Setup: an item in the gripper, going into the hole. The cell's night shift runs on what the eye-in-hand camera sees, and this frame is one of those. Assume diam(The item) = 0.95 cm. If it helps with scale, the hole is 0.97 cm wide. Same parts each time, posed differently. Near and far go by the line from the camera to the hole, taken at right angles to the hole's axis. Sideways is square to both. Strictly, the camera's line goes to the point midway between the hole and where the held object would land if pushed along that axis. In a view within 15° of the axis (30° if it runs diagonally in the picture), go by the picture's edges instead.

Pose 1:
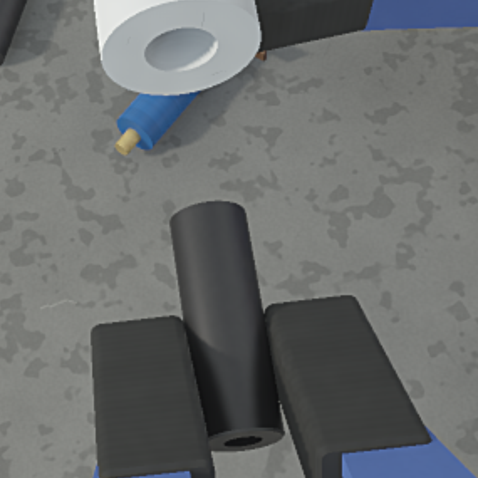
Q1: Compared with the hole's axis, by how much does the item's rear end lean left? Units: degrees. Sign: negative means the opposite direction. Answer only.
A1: 0
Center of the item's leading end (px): (207, 218)
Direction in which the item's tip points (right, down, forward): [-0.09, -0.91, 0.41]

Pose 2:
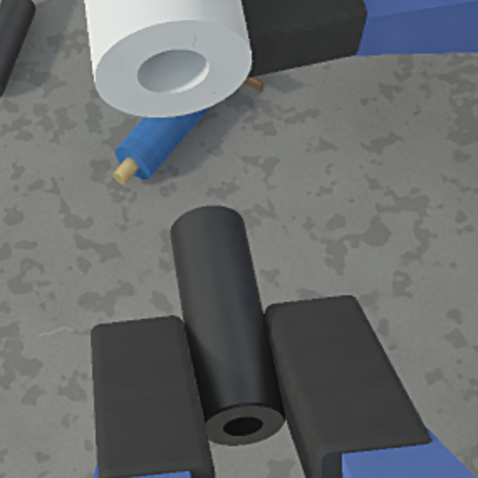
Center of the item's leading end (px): (207, 229)
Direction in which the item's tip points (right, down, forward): [-0.07, -0.79, 0.61]

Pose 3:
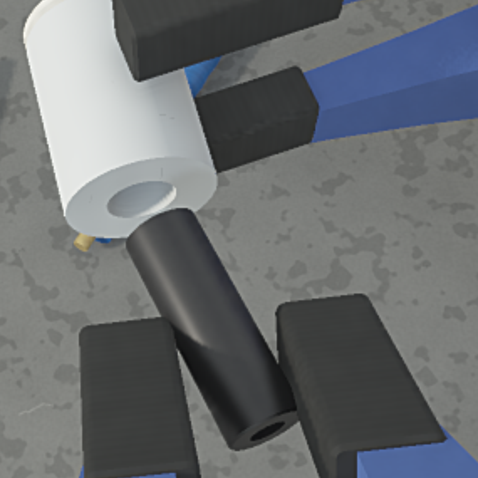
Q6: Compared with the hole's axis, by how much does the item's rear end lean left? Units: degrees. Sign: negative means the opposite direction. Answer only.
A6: -12
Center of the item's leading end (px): (160, 231)
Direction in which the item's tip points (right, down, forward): [-0.40, -0.81, 0.43]

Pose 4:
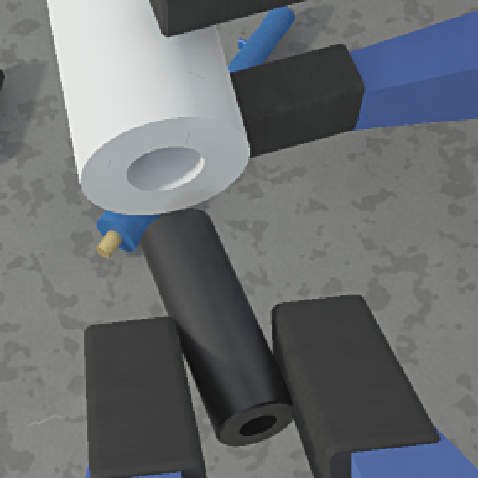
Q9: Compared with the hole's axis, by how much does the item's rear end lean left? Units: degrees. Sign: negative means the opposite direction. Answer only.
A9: -8
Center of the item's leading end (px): (176, 233)
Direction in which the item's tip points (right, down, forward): [-0.27, -0.77, 0.57]

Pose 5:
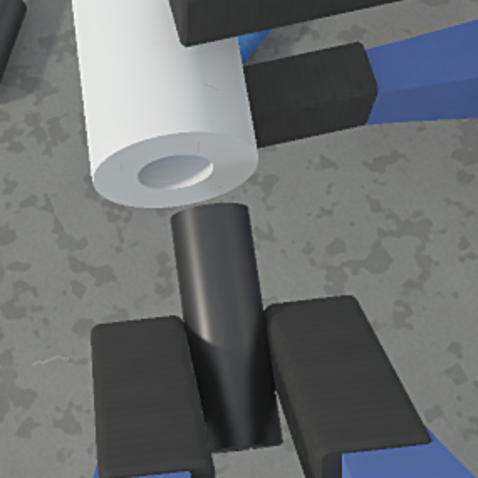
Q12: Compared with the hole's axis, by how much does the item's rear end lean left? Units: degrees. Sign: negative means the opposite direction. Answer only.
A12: 1
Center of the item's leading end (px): (209, 214)
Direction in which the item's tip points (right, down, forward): [-0.11, -0.97, 0.22]

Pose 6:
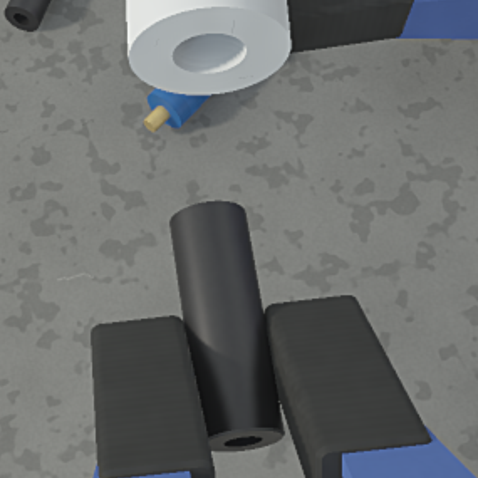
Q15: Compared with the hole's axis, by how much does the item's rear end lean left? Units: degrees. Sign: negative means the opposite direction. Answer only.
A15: -5
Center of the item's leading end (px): (207, 218)
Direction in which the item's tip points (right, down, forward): [-0.09, -0.91, 0.41]

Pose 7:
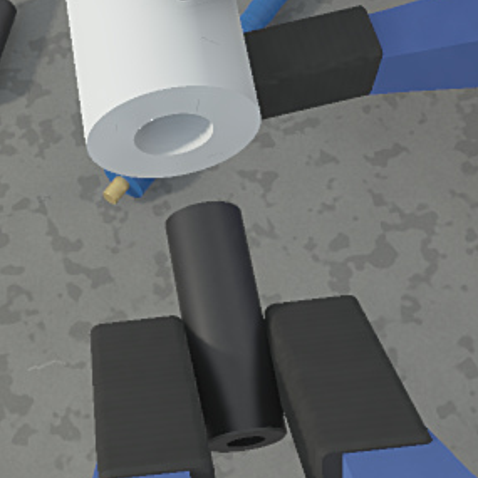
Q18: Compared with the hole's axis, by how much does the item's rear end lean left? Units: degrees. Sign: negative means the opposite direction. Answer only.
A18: -1
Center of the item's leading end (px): (202, 219)
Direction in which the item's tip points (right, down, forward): [-0.13, -0.91, 0.40]

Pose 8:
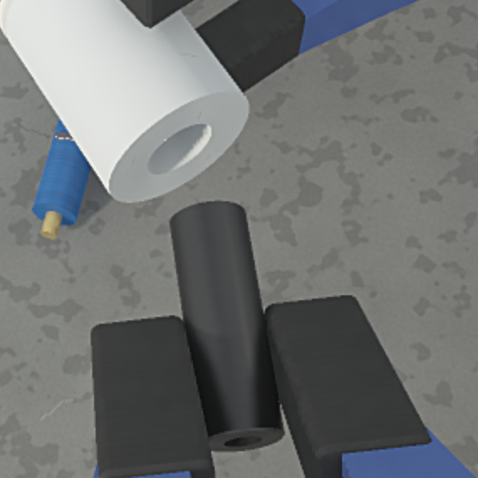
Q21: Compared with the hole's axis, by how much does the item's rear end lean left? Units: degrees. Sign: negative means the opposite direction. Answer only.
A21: 23
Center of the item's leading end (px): (207, 218)
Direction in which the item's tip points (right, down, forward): [-0.09, -0.91, 0.41]
